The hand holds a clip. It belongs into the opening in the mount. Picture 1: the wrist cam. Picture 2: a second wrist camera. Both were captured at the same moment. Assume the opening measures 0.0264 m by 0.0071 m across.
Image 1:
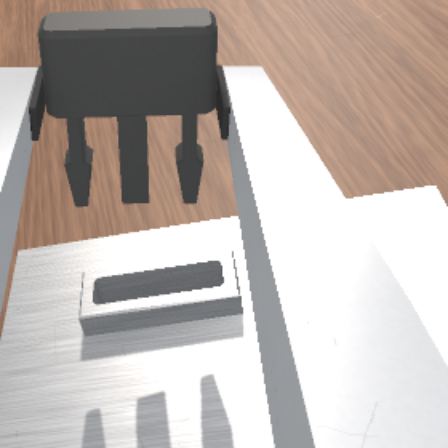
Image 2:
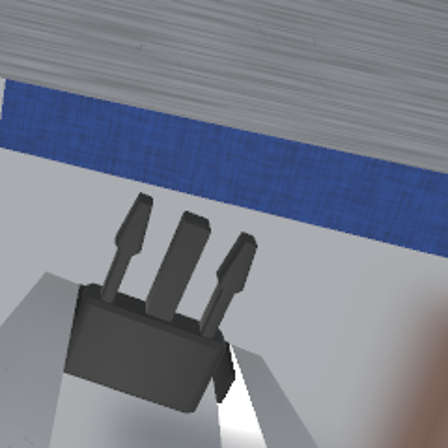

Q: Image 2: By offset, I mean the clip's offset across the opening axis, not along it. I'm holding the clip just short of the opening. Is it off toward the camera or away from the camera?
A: It's off away from the camera.
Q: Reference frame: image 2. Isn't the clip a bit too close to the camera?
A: No
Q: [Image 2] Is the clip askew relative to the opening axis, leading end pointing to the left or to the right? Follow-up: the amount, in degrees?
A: right, 9.7 deg
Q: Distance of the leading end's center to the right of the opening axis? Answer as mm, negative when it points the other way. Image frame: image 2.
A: 0
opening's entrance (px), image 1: (157, 282)
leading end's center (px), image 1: (135, 194)
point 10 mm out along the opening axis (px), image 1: (147, 245)
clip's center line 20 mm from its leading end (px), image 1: (131, 106)
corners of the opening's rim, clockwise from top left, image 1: (94, 278), (221, 259), (224, 285), (92, 305)
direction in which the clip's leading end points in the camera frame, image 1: [0.03, 0.87, 0.49]
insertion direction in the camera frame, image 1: [0.20, 0.84, 0.50]
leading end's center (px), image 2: (198, 219)
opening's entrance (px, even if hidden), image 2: (225, 114)
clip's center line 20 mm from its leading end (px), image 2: (157, 312)
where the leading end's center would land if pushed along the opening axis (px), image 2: (224, 111)
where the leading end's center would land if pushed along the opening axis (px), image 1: (155, 266)
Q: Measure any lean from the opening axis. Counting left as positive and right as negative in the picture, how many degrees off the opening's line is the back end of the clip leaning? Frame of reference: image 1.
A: -9.7°
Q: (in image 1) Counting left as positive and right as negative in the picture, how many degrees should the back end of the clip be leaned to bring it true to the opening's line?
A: 9.7°
